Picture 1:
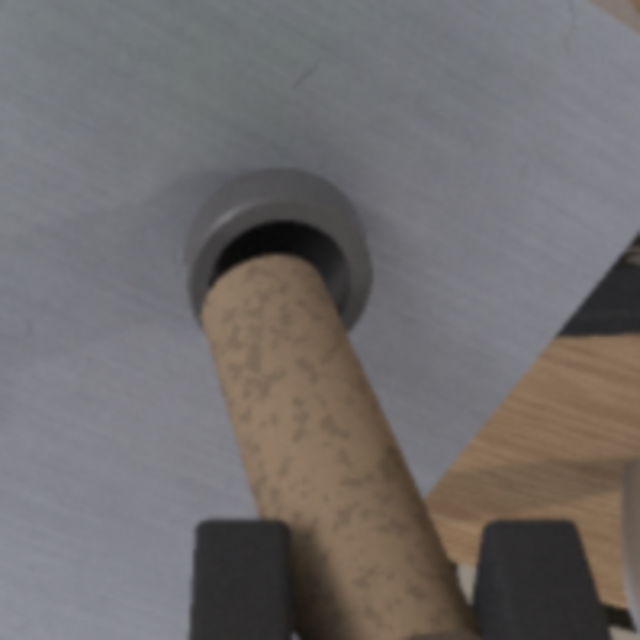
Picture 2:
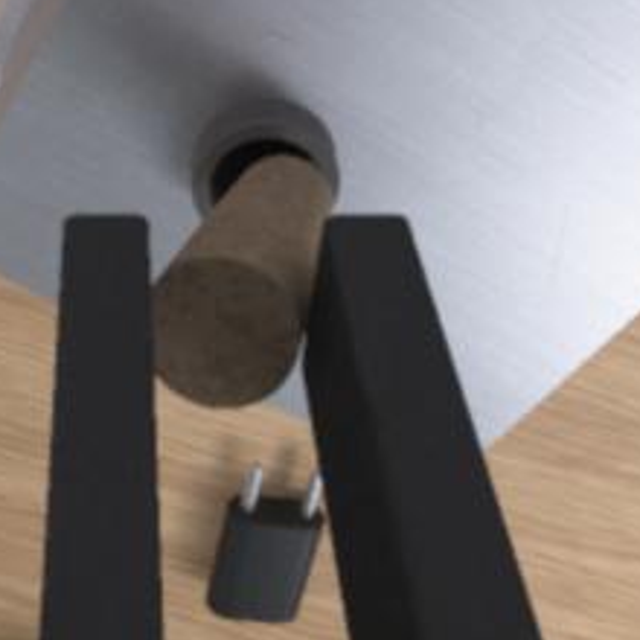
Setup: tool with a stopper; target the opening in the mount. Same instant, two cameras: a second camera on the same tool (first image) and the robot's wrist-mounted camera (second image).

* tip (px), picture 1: (262, 305)
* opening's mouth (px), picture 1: (280, 287)
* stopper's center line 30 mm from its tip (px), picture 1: (363, 573)
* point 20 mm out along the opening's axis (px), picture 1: (298, 413)
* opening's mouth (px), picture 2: (265, 188)
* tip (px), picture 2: (283, 205)
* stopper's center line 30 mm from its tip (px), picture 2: (238, 294)
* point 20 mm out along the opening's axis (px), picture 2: (273, 287)
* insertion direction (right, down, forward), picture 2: [0.06, -0.63, 0.77]
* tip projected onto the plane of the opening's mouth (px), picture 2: (281, 190)
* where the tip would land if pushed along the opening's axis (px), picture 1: (260, 285)
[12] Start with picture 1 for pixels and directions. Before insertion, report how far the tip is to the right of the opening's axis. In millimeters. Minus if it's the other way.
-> -1.9
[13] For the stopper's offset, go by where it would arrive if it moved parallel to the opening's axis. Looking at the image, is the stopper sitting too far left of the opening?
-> Yes
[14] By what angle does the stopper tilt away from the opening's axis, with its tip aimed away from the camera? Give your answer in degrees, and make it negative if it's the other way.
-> -17
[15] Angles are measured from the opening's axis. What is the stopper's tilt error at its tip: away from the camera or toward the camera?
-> The tip is off by 17° toward the camera.
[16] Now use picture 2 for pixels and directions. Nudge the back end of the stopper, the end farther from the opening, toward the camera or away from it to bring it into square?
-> Away from it
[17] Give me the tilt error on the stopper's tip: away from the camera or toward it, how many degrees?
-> Away from the camera, 17°
